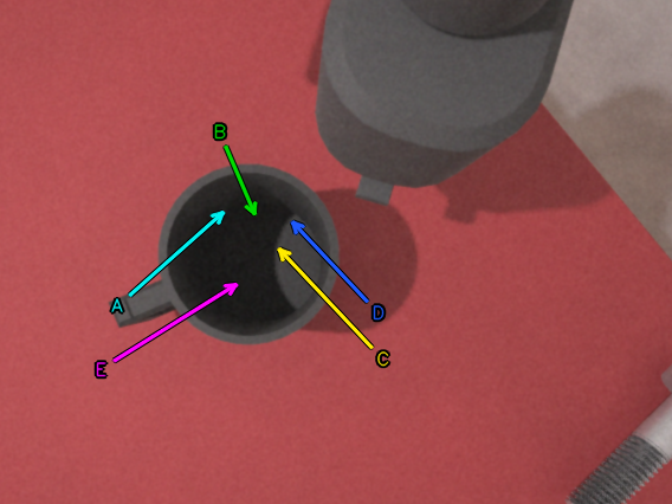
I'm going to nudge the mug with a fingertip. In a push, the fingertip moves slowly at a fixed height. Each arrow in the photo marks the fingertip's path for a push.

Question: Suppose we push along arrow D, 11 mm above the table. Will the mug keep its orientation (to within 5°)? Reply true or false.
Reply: false
